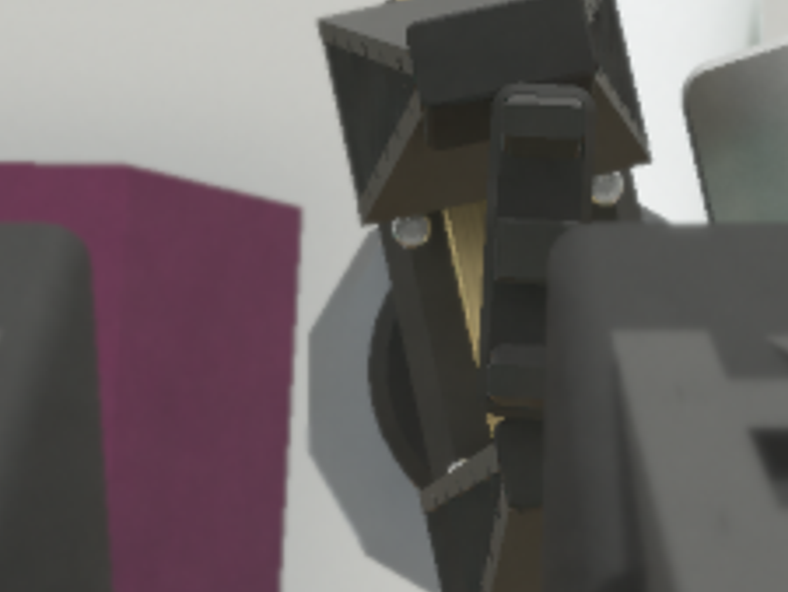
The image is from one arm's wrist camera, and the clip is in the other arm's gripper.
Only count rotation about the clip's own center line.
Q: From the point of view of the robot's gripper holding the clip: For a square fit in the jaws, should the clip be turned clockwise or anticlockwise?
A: clockwise
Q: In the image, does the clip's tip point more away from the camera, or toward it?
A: toward
